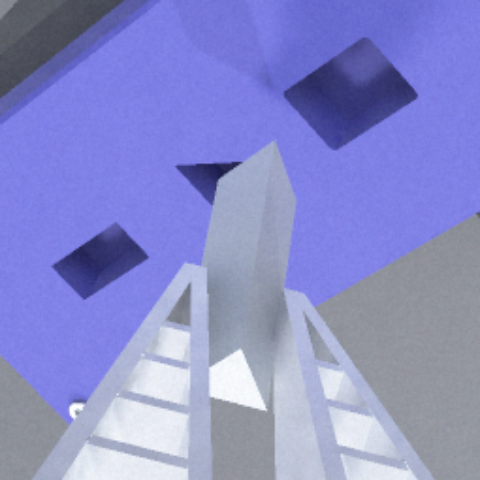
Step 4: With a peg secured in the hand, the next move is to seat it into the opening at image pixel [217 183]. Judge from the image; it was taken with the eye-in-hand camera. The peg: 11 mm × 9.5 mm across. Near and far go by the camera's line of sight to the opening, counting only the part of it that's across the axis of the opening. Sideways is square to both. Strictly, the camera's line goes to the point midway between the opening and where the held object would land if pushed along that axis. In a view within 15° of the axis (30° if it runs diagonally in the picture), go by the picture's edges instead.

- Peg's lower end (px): (263, 173)
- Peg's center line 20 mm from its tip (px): (245, 281)
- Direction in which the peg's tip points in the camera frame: [0.12, -0.63, 0.77]
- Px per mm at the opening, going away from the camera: 5.5
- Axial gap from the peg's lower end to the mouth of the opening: 11 mm
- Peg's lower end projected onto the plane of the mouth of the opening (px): (283, 133)

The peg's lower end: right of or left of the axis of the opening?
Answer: Right

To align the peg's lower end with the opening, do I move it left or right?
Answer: Left

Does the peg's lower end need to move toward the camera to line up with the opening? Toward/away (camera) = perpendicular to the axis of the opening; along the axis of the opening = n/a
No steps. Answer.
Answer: No

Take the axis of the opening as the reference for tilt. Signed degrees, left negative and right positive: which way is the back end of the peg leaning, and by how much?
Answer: +12°

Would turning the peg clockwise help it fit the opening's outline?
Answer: Yes.

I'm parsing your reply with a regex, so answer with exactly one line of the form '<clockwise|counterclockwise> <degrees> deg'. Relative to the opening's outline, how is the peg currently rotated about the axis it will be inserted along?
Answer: counterclockwise 31 deg

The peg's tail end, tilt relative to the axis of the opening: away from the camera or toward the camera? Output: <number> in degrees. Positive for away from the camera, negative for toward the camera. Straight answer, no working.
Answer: 5
